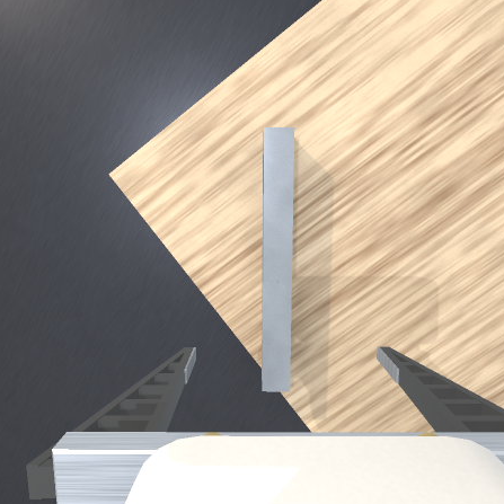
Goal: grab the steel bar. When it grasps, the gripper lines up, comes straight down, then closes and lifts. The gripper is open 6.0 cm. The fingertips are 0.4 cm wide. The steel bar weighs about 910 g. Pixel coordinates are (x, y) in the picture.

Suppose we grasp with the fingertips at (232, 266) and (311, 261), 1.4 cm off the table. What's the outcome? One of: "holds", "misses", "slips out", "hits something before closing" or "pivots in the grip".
holds
